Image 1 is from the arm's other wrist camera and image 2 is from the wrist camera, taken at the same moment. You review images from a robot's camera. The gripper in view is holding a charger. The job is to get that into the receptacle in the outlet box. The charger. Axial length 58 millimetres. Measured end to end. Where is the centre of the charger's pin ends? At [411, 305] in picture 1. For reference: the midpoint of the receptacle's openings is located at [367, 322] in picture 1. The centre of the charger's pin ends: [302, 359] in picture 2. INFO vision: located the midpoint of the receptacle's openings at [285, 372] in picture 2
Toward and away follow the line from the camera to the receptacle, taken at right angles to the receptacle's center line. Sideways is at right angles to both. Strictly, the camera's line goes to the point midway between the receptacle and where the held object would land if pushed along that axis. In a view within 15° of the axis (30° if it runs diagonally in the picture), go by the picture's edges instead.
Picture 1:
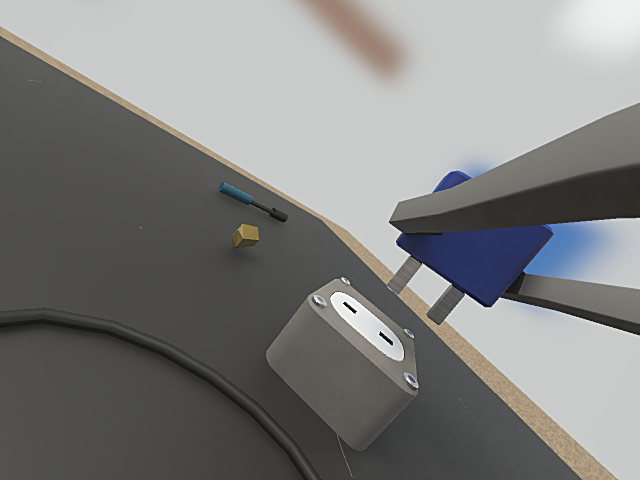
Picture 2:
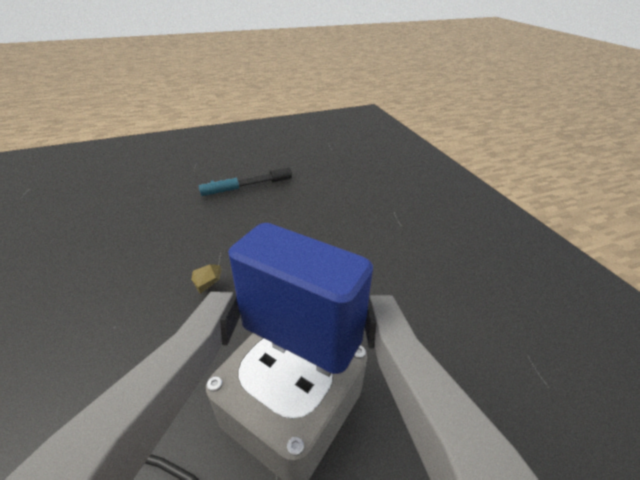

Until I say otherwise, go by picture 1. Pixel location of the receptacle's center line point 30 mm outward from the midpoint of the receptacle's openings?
[407, 275]
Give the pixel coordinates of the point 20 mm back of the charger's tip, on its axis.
[439, 270]
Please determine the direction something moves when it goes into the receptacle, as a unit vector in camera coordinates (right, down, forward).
[-0.58, 0.79, 0.19]
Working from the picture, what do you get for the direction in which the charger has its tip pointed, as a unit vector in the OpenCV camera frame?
[-0.57, 0.81, 0.15]
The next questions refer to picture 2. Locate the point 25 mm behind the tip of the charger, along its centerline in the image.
[301, 320]
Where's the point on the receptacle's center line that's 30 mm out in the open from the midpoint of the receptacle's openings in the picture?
[282, 334]
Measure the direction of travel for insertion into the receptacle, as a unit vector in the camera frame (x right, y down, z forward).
[-0.02, 0.76, 0.65]
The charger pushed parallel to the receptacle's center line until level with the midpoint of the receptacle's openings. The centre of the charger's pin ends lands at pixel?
[302, 383]
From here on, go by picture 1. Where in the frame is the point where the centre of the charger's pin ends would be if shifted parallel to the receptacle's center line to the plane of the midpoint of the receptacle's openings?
[384, 336]
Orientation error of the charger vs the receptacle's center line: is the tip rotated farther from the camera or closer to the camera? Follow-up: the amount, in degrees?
2 degrees closer
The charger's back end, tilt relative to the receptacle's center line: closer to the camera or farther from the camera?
Farther
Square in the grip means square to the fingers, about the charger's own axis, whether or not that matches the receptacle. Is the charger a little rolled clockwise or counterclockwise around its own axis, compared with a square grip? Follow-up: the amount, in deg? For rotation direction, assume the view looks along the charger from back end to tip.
29 degrees clockwise
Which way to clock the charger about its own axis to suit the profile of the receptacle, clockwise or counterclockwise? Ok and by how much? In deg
4 degrees clockwise
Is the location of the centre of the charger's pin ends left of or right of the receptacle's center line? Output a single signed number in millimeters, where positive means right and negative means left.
9.9
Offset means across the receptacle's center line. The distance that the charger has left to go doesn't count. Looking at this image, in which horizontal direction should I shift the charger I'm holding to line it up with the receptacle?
To the left.
